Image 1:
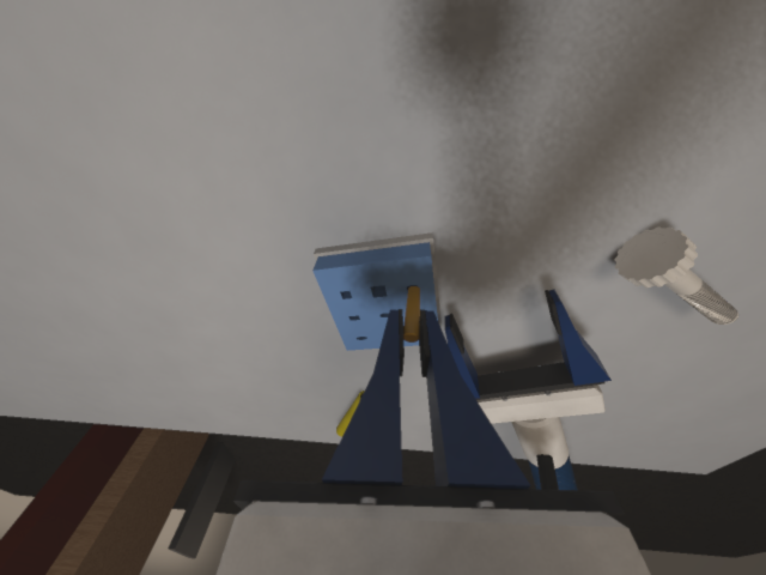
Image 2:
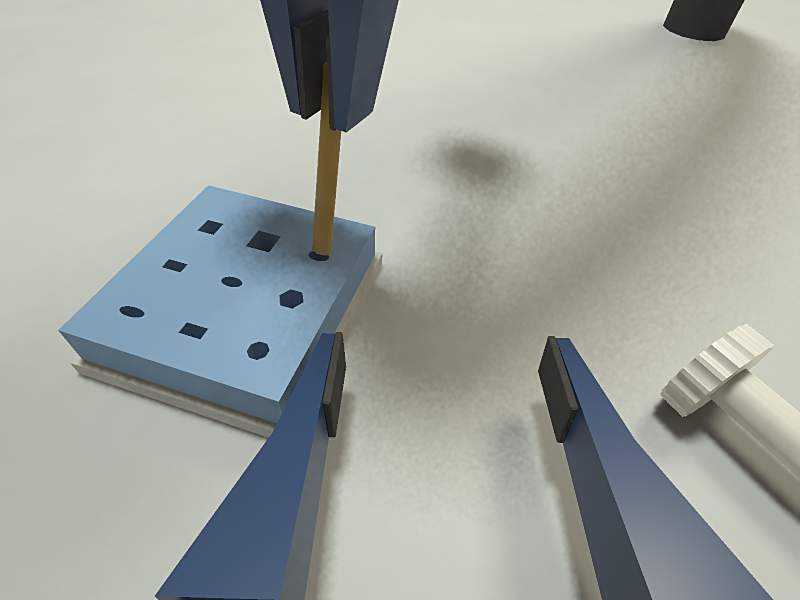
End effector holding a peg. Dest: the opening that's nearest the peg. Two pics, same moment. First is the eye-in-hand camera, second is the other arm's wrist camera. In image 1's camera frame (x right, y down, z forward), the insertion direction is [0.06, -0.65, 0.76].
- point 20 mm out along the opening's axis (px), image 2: (314, 216)
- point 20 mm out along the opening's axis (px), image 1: (413, 307)
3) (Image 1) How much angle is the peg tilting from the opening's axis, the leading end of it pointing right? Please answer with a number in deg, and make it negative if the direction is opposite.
2
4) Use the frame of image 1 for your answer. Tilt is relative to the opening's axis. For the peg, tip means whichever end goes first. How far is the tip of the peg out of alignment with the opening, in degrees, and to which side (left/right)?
2 degrees, right
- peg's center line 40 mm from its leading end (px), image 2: (328, 151)
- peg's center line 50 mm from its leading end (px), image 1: (412, 321)
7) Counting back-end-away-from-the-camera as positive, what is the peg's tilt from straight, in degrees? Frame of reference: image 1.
-20 degrees
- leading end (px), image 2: (321, 252)
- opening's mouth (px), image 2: (318, 255)
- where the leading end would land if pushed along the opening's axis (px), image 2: (321, 256)
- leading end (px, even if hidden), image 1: (414, 289)
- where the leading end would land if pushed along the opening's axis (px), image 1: (414, 287)
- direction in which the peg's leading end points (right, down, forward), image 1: [0.13, -0.35, 0.93]
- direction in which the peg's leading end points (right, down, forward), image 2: [-0.15, 0.86, 0.48]
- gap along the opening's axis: 1.9 mm
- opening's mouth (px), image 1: (412, 288)
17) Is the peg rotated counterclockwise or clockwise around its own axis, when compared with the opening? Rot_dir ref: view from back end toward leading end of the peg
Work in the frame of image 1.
clockwise
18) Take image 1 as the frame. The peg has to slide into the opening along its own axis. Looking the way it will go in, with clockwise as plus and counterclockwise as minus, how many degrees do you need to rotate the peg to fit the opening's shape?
-11°
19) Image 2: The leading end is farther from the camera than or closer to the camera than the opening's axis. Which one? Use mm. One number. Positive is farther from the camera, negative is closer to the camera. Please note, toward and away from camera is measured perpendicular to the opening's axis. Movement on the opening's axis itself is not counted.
-0.2
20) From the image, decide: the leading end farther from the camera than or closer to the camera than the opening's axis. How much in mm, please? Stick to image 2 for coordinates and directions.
closer, 0.2 mm
